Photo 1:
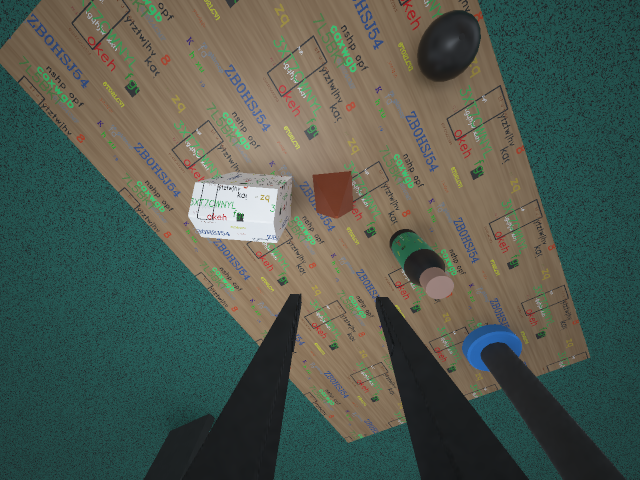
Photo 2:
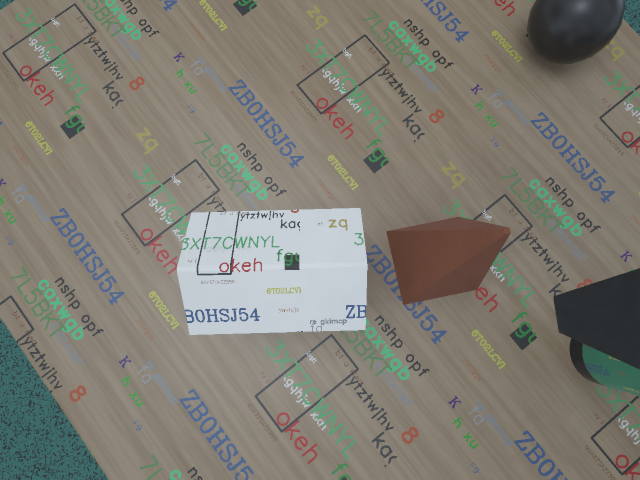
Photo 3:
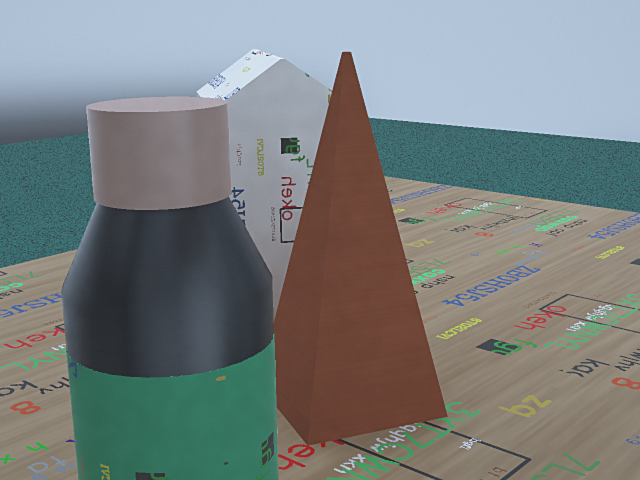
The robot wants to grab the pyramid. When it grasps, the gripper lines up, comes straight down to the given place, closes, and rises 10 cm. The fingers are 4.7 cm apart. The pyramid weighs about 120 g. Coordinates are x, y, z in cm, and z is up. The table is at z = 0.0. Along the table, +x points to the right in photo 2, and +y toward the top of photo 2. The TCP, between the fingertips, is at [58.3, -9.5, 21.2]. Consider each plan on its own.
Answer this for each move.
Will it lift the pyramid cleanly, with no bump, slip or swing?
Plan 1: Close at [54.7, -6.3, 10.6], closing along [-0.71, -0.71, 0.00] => No.
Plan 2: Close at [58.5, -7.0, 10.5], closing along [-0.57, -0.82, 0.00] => No.
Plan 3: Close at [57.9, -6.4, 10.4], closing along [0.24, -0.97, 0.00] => Yes.
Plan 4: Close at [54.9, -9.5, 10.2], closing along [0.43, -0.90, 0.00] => No.
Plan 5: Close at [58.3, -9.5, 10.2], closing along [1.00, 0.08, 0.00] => No.
